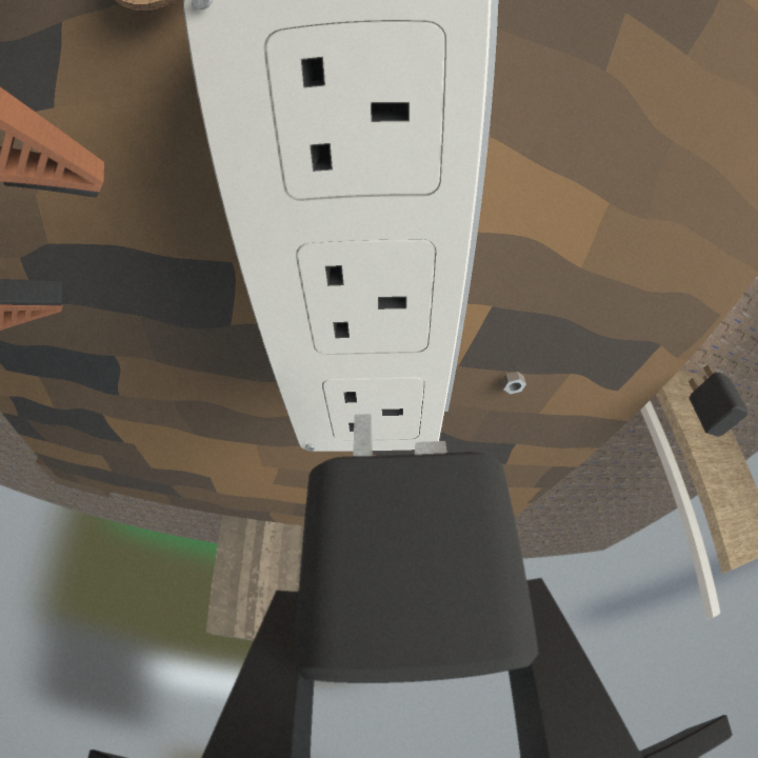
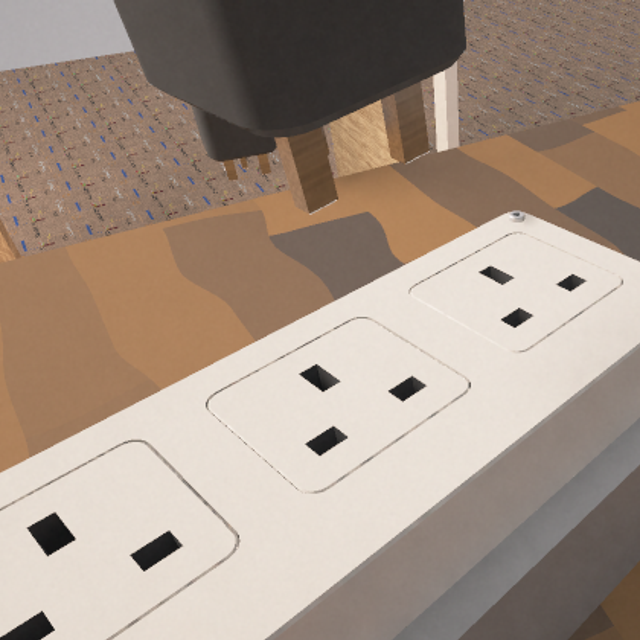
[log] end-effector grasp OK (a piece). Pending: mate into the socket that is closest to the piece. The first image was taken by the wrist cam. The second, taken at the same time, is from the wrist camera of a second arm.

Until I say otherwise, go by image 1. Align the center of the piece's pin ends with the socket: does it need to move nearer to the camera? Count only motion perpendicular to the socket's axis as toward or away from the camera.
Yes
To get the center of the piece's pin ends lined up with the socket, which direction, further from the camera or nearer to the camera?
Nearer
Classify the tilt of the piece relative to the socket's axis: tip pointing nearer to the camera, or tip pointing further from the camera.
Further
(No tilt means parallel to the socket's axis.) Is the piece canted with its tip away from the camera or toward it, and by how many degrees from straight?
Tip away from the camera, 5°
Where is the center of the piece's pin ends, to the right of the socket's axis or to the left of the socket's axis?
Right
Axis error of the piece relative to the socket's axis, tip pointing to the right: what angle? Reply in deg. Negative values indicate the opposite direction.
-1
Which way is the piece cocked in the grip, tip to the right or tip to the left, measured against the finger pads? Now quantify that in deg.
0°
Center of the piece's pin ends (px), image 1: (401, 445)
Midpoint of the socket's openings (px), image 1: (368, 303)
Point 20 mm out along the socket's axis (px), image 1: (367, 348)
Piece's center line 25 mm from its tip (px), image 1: (406, 532)
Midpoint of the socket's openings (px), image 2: (340, 393)
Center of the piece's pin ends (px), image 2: (333, 165)
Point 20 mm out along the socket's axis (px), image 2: (324, 316)
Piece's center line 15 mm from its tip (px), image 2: (312, 79)
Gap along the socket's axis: 43 mm
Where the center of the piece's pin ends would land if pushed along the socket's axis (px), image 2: (363, 348)
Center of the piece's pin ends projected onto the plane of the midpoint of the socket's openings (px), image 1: (395, 334)
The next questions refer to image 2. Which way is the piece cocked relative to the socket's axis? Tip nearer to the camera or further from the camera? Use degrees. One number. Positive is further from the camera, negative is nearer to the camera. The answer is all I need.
2
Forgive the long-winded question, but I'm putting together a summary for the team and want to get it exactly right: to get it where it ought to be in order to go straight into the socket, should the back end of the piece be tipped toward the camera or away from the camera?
Away
